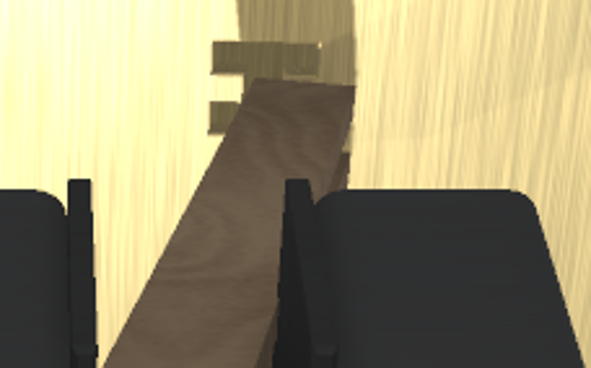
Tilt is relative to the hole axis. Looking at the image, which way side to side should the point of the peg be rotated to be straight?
Left
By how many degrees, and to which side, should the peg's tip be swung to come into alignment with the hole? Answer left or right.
7.7 degrees, left
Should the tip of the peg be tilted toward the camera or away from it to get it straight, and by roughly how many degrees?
Toward the camera, 13.7°
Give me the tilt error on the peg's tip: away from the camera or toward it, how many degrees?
Away from the camera, 13.7°
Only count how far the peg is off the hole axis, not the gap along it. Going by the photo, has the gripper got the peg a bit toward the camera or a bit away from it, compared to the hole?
A bit away from the camera, 3 mm.
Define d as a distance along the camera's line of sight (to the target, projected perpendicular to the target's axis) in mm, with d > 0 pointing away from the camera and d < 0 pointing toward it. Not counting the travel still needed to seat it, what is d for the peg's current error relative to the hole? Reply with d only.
3
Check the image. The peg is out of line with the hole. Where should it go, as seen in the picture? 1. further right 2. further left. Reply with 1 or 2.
2
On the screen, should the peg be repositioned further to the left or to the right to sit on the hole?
It should be repositioned further to the left.
